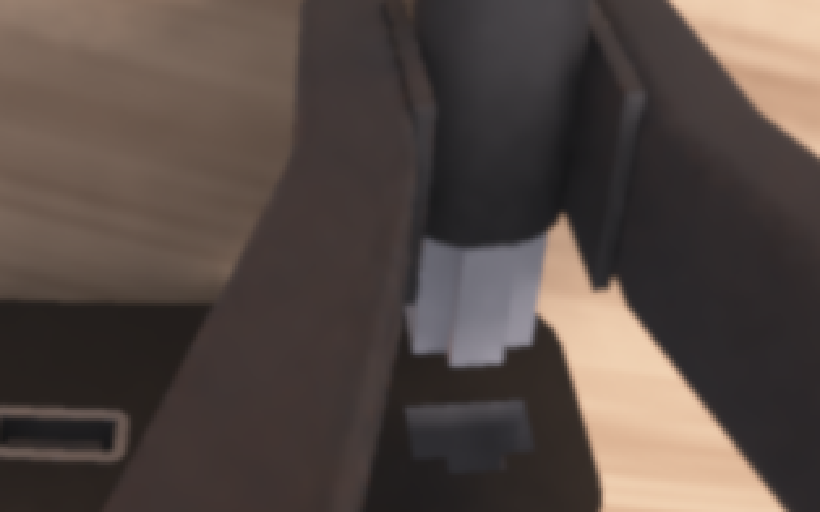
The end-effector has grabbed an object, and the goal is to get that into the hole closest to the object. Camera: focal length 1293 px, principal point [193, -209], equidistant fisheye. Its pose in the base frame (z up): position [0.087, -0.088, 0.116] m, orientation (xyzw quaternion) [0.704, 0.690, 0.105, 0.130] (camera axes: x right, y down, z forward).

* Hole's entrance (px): [469, 429]
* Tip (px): [466, 328]
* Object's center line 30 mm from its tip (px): [495, 75]
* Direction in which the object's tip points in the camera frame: [0.03, 0.94, 0.33]
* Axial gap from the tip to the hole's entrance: 9.7 mm
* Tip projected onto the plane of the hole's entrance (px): [457, 394]

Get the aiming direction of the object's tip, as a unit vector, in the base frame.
[1.00, 0.00, 0.00]

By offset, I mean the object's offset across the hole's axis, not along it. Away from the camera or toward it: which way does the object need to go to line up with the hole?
toward

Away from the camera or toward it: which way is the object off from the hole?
away

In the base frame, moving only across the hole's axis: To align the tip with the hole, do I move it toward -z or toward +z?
+z
